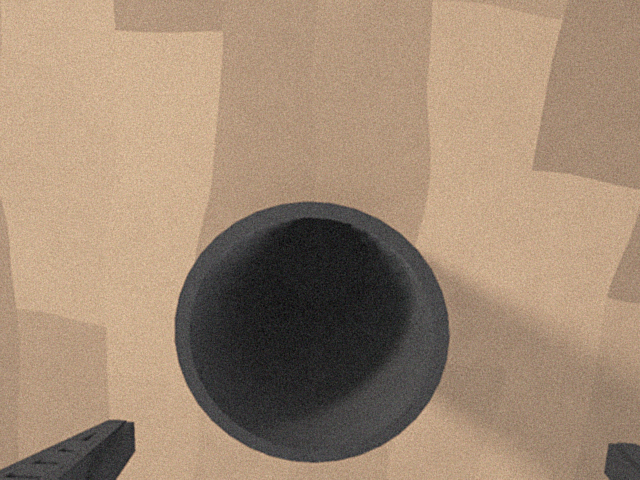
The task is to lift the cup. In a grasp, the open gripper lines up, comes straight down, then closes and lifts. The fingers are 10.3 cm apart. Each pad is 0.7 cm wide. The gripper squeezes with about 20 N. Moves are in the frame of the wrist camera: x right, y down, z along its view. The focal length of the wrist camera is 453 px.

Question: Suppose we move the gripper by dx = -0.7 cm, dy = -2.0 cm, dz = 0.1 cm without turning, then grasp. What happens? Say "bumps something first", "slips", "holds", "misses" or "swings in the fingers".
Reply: misses

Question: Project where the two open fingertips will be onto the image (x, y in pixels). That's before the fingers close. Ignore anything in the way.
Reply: (104, 344) and (569, 363)
